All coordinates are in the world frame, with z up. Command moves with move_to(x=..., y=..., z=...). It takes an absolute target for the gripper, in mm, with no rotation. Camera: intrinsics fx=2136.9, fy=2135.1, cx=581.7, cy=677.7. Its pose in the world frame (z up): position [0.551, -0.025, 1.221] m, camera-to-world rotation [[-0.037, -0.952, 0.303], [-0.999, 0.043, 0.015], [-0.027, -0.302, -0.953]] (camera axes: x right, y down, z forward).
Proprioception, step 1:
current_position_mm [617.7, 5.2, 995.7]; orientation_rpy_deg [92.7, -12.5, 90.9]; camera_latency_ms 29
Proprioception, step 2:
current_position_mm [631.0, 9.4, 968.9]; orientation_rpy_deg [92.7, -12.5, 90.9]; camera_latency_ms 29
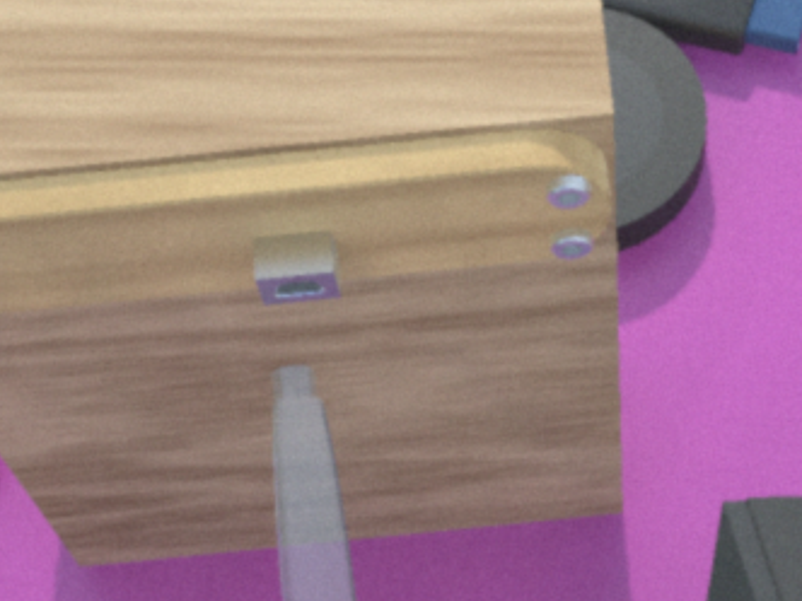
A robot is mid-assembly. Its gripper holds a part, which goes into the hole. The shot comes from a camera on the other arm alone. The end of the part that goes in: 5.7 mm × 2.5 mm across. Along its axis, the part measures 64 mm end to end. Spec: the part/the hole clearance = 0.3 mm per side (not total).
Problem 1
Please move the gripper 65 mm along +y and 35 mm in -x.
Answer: move_to(x=596.0, y=74.4, z=968.9)
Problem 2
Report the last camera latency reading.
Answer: 29 ms
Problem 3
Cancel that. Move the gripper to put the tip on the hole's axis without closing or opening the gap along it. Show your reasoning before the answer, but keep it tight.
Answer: Now at [631.0, 9.4, 968.9]
Move by [0.1, -1.1, -1.1]
x: 631.0 + 0.1 = 631.1
y: 9.4 - 1.1 = 8.3
z: 968.9 - 1.1 = 967.8
Final answer: move_to(x=631.1, y=8.3, z=967.8)
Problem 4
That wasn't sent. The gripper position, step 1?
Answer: [617.7, 5.2, 995.7]
